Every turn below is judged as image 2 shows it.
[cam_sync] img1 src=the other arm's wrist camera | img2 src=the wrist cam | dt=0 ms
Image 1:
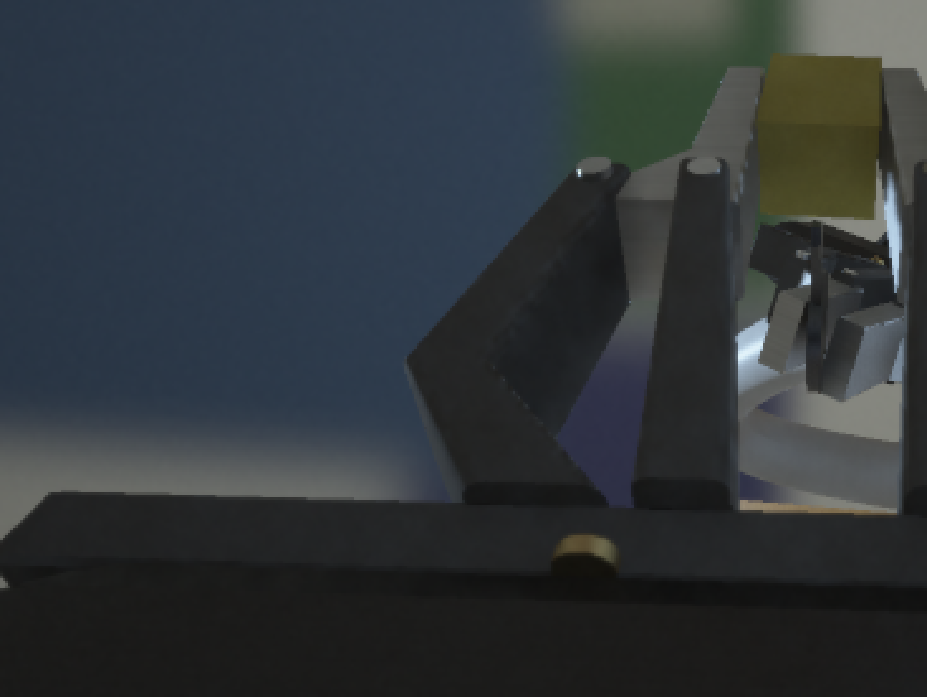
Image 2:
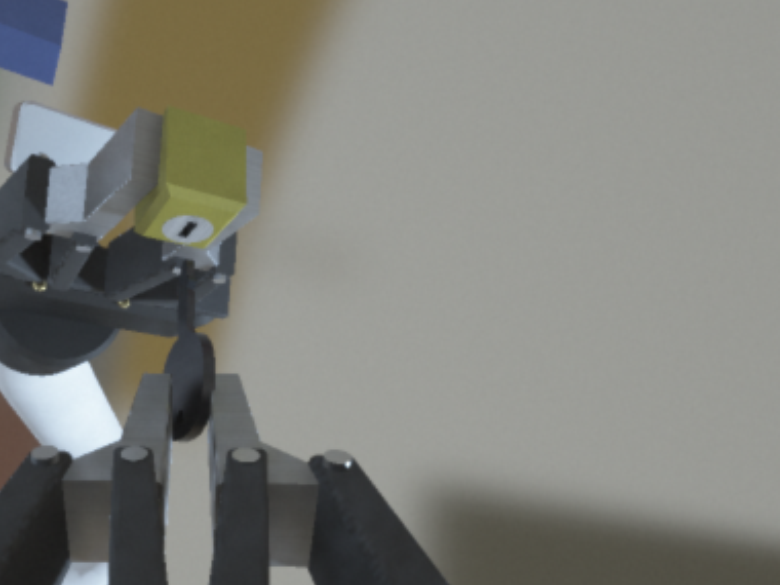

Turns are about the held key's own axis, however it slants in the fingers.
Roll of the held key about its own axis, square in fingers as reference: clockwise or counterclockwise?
Clockwise
